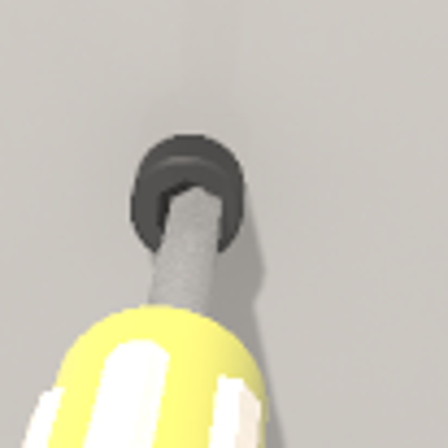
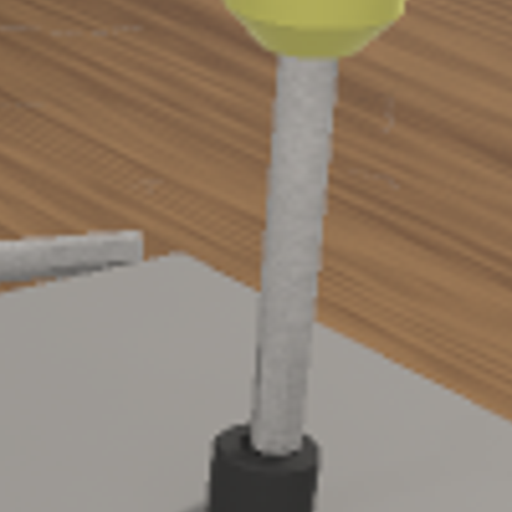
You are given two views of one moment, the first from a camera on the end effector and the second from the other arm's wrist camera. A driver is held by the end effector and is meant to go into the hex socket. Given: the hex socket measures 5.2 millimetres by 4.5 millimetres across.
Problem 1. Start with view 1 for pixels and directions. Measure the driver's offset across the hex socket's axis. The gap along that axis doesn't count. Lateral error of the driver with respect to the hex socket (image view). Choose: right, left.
Right
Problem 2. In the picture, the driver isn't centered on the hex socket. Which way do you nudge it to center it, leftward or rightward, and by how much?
Leftward, 0.8 mm
